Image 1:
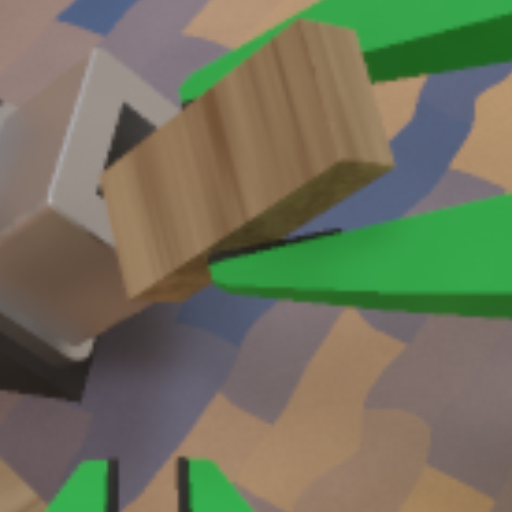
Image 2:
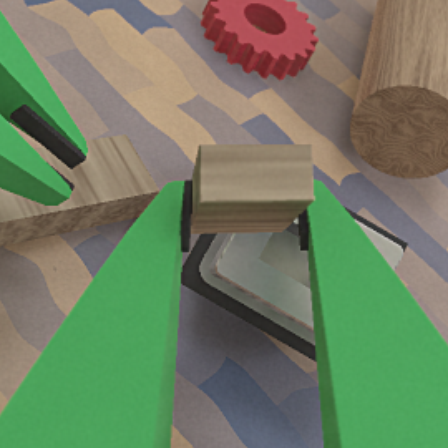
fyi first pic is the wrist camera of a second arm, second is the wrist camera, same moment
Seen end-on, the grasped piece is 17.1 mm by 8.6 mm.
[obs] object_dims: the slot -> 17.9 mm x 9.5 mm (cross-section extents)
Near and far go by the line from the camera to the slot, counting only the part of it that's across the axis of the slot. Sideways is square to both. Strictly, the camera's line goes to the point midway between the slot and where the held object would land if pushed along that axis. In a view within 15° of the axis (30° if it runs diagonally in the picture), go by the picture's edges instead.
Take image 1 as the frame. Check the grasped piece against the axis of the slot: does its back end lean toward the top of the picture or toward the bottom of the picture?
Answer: Up
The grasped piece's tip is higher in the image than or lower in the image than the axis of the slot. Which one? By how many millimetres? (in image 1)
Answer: 8.4 mm lower
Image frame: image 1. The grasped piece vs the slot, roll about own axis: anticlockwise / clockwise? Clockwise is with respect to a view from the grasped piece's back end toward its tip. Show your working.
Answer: Across its tip, its midline runs from (124, 179) to (154, 301)
Matched to the slot, that would run from (153, 190) to (125, 292)
So it's rolled about 31° anticlockwise
So: Anticlockwise
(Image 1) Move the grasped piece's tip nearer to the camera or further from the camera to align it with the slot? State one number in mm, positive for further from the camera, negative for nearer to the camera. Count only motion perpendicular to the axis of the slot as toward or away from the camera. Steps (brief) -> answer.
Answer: Tip at (139, 239), slot at (136, 166)
Gap along the axis ≈ 6.5 mm
Pushed straight in, it lands at (107, 259)
Its miss has a component of 75.5 px nearer to the camera
Scale that way ≈ 4.87 px/mm
Offset = 75.5 / 4.87 = 15.5 mm
So: 15.5
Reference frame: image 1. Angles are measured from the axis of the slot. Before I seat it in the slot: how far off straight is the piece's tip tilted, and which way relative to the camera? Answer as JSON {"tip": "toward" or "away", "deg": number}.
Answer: {"tip": "away", "deg": 4}
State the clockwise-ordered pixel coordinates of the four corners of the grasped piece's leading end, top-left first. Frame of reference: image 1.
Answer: (97, 176), (151, 181), (181, 302), (127, 300)
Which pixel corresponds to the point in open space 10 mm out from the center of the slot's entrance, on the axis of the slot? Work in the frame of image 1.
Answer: (185, 133)
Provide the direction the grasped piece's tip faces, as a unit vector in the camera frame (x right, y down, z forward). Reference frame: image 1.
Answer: [-0.59, 0.35, 0.73]
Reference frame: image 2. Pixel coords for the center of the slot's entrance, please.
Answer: (310, 260)
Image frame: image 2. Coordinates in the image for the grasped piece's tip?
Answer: (235, 210)
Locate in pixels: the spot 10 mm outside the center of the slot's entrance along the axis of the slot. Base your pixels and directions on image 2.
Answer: (318, 259)
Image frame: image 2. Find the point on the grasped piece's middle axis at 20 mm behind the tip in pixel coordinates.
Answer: (245, 192)
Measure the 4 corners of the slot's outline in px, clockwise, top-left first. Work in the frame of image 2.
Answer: (282, 215), (362, 261), (338, 305), (258, 258)
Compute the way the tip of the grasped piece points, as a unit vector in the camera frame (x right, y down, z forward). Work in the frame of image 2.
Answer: [-0.10, 0.23, 0.97]
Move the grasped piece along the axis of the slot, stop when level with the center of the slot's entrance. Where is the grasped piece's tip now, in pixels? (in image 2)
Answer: (233, 212)
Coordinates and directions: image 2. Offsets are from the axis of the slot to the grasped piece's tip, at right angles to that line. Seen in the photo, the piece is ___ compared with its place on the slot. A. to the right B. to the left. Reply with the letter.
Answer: B
